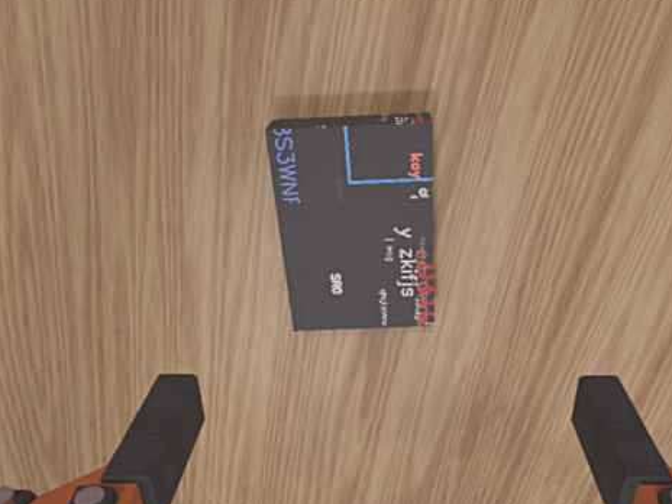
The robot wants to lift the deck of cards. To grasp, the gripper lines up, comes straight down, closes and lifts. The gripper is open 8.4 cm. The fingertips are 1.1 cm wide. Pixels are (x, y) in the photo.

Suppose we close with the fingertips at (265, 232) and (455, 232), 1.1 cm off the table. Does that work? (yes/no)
yes
